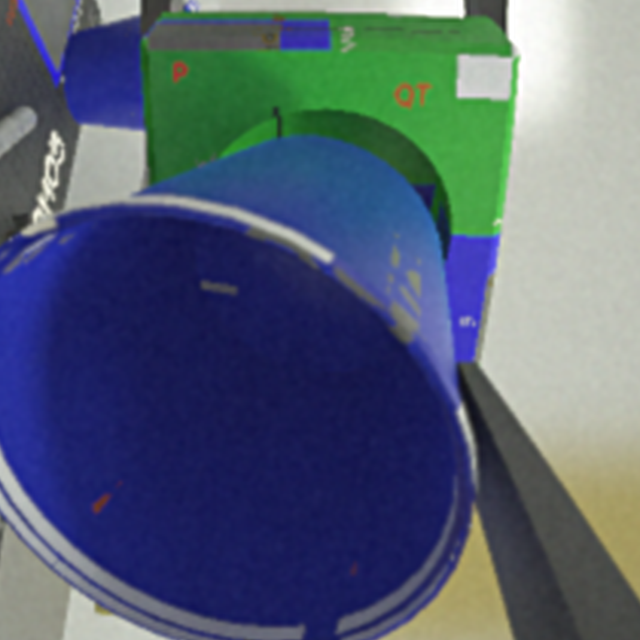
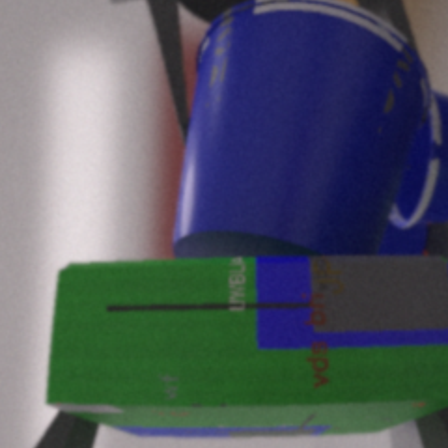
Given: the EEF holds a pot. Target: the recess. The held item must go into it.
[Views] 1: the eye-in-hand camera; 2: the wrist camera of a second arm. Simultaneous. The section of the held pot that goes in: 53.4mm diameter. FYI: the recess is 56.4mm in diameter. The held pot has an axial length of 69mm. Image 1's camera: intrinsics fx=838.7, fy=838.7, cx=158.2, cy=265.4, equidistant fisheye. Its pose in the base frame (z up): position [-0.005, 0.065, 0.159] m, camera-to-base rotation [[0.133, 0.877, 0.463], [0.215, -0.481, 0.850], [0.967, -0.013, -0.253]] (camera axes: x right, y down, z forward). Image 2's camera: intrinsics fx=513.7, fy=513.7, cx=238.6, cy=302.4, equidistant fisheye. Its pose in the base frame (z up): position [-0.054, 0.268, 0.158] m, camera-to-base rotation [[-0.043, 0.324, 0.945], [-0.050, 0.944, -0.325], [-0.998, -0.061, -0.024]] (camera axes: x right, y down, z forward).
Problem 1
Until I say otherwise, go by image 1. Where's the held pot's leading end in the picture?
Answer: (312,261)

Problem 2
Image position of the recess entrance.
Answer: (323,233)

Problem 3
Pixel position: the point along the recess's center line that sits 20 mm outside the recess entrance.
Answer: (325,279)

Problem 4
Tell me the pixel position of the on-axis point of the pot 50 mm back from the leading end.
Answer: (230,397)

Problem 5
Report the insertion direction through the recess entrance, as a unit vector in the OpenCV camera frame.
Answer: [0.16, -0.48, 0.86]

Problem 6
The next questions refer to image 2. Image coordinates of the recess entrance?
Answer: (258,319)

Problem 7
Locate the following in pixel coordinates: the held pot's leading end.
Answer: (266,275)

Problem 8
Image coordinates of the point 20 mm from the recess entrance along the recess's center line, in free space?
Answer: (257,250)

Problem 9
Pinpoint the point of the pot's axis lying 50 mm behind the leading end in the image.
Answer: (301,129)

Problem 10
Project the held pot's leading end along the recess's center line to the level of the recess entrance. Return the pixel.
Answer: (267,319)

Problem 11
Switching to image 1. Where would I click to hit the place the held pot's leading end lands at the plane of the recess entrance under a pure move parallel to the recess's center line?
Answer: (312,234)

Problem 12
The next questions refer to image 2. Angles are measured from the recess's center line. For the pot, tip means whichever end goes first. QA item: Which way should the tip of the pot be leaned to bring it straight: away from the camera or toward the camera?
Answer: The tip should be leaned 2° toward the camera.

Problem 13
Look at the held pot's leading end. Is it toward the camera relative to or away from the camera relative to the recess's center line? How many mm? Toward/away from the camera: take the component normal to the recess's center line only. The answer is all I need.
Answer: Away, 0.4 mm

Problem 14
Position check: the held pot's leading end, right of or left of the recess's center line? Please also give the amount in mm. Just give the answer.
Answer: Right, 2.4 mm

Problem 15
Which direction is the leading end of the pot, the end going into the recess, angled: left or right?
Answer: left

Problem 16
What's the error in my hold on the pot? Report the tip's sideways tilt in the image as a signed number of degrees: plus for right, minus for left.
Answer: -14°

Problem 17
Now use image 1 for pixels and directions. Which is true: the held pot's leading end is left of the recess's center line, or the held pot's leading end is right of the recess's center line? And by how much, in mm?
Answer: Left, 2.4 mm

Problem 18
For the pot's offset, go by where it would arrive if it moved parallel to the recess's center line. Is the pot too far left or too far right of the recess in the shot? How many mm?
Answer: Left, 2.4 mm

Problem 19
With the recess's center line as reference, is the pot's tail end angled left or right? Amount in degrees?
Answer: Left, 14 deg

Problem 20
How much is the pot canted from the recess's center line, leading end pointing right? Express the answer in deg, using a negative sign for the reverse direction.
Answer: +14
